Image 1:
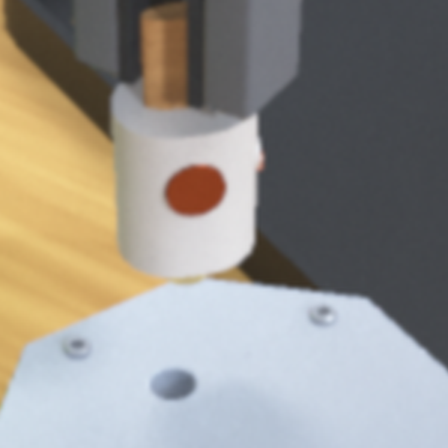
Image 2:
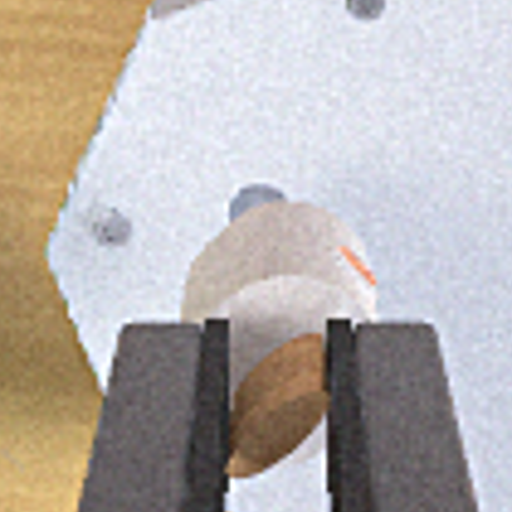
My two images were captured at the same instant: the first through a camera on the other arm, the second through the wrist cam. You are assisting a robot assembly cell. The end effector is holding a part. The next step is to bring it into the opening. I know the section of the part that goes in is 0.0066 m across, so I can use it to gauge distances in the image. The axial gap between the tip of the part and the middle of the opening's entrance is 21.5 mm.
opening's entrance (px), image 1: (172, 382)
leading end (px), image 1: (185, 271)
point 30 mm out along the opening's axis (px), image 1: (170, 220)
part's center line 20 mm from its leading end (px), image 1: (184, 153)
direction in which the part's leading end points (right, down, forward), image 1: [0.06, 0.63, 0.77]
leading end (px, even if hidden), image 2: (276, 269)
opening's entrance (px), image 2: (258, 215)
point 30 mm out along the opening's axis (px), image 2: (256, 303)
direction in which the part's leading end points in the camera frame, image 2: [0.00, -0.22, 0.97]
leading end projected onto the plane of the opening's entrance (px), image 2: (276, 209)
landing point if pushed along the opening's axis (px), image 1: (185, 384)
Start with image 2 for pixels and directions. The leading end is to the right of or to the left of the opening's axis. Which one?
right
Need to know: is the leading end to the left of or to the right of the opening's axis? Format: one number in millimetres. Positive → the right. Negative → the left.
1.9
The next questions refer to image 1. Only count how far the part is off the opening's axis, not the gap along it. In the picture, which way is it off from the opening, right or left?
right
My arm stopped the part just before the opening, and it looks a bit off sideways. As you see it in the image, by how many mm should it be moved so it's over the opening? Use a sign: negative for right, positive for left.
+2.0 mm
